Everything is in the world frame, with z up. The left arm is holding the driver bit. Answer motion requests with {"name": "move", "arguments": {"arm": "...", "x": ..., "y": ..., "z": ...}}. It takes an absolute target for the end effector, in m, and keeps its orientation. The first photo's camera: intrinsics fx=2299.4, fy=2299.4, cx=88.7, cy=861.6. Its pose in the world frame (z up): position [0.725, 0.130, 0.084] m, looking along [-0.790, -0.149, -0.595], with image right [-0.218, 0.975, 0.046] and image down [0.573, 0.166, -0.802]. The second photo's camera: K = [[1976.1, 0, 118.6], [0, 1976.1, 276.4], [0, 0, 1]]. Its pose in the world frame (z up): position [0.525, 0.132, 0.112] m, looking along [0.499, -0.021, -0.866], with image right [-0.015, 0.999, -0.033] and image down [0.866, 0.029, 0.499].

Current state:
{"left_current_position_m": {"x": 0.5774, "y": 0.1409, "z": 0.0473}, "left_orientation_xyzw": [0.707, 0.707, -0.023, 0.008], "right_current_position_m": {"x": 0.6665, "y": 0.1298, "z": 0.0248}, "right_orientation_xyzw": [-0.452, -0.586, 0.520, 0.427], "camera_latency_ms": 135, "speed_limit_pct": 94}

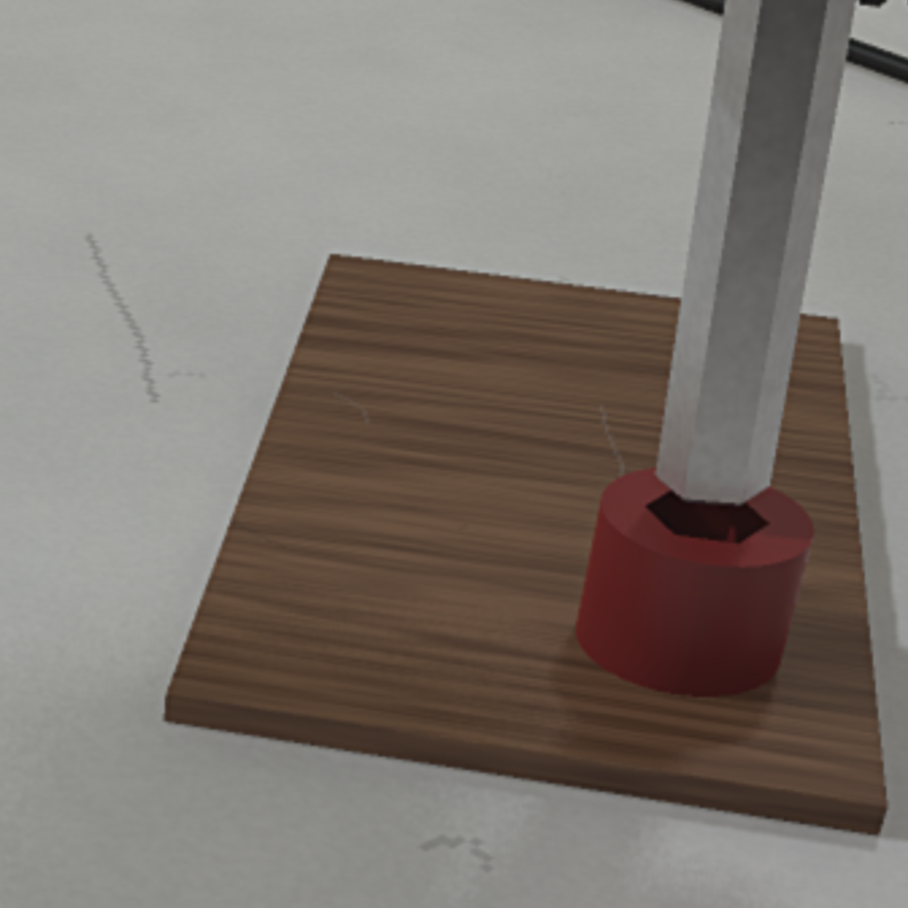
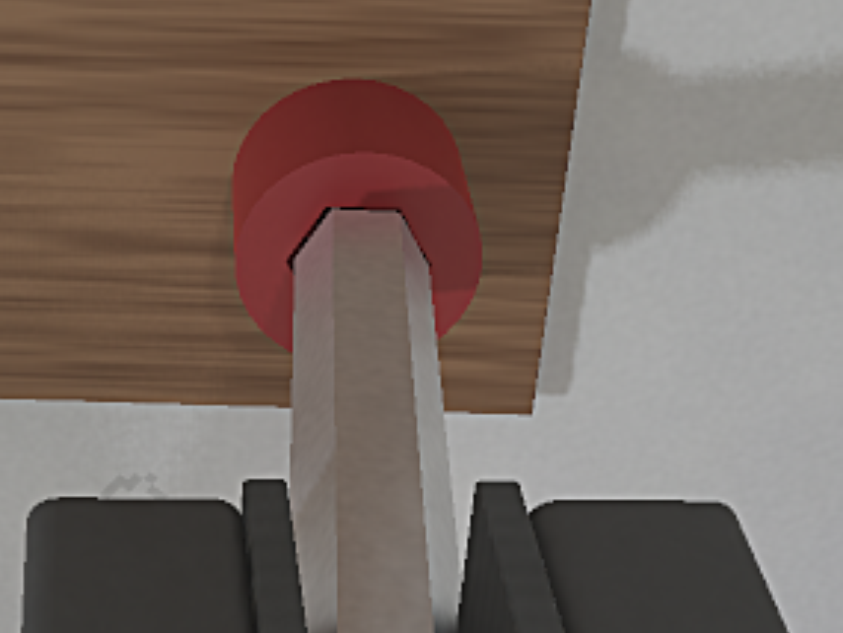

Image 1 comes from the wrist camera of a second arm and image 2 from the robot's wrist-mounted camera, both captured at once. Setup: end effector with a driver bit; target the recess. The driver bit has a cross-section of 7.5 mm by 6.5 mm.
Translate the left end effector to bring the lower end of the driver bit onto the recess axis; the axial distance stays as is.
{"name": "move", "arguments": {"arm": "left", "x": 0.5786, "y": 0.1409, "z": 0.0473}}
